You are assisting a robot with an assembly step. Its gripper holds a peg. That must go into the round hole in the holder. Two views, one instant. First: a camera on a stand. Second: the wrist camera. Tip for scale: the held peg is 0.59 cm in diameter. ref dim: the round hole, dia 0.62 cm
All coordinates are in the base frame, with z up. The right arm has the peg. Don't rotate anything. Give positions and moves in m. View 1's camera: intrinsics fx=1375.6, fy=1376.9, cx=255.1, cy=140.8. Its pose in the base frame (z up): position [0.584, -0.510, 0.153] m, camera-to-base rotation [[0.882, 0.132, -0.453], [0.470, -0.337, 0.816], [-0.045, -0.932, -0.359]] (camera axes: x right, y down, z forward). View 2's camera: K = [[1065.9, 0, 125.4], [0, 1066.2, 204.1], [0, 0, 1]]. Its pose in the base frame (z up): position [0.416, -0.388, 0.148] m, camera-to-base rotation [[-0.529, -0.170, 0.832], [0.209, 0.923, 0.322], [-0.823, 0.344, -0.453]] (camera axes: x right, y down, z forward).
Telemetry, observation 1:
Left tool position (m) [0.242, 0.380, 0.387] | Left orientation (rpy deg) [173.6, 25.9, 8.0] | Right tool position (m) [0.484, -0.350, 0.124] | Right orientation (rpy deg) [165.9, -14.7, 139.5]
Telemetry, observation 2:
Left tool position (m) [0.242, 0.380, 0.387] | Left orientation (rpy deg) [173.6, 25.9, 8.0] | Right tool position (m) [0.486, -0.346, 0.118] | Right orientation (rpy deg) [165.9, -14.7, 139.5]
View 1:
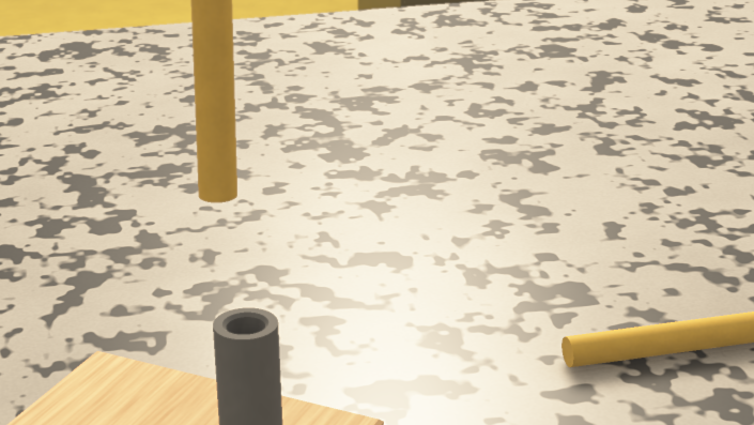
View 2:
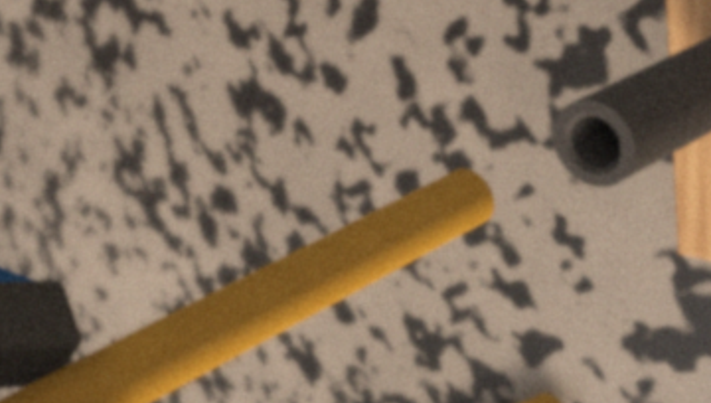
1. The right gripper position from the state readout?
[0.486, -0.346, 0.118]
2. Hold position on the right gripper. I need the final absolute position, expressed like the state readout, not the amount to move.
[0.486, -0.346, 0.118]
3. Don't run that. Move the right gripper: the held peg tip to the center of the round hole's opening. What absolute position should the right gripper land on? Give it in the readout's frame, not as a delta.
[0.488, -0.344, 0.096]
